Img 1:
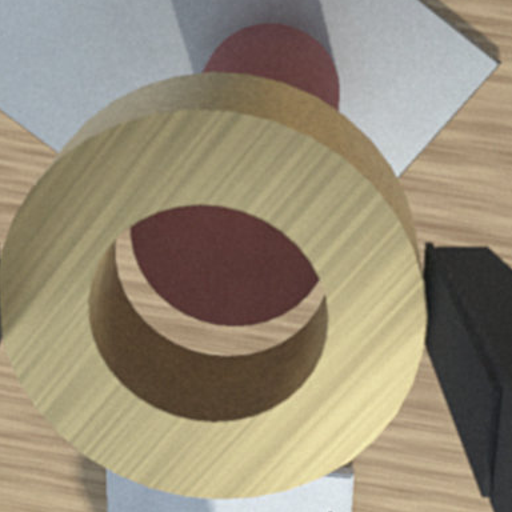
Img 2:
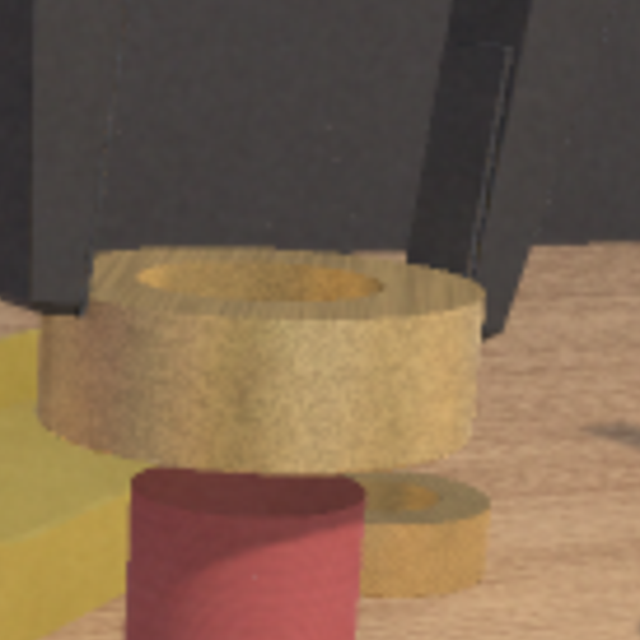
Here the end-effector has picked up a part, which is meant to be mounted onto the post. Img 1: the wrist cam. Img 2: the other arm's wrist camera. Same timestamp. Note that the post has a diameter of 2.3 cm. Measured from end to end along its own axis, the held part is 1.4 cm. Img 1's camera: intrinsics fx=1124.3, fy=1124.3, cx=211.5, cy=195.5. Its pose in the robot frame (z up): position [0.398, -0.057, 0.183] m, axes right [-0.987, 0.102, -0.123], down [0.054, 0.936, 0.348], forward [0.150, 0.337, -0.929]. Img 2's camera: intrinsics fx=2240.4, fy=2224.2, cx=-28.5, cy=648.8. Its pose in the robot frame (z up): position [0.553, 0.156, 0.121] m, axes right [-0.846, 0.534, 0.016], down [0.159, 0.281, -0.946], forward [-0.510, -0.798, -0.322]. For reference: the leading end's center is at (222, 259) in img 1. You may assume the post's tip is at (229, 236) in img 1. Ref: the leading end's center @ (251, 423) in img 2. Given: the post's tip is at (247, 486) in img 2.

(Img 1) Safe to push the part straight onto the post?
Yes. It's lined up and straight, so guide it straight on.
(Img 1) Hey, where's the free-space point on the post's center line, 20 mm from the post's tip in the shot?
(207, 314)
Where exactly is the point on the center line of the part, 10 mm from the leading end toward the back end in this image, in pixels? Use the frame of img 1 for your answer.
(211, 299)
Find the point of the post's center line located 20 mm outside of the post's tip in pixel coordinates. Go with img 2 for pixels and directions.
(259, 284)
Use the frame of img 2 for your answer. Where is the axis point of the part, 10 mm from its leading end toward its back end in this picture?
(257, 321)
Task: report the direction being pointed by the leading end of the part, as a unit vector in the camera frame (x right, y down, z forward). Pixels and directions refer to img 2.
[-0.02, 0.95, 0.32]
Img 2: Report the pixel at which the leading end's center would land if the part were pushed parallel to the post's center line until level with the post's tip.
(247, 487)
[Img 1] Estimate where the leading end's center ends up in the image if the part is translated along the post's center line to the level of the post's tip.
(228, 236)
